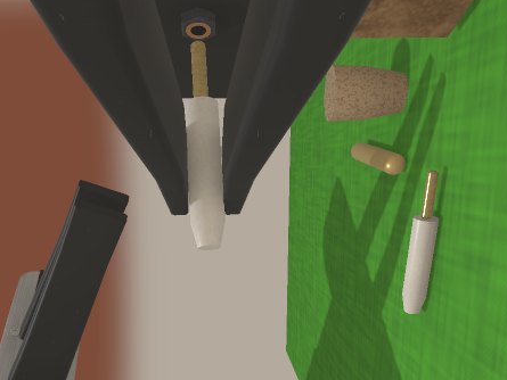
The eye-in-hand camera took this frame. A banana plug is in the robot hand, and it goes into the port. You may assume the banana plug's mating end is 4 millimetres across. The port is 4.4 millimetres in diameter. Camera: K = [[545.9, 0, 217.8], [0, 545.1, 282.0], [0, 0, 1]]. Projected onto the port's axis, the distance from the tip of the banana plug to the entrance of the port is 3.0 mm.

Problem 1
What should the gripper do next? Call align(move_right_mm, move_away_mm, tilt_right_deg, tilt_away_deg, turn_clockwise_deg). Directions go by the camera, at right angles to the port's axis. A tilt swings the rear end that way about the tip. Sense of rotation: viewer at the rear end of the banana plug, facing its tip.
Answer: align(0.2, -1.2, -2, -2, 0)
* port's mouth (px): (198, 30)
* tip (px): (197, 43)
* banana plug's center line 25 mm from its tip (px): (202, 128)
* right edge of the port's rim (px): (206, 30)
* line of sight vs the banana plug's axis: 58 deg
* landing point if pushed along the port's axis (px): (197, 33)
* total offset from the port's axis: 1.3 mm
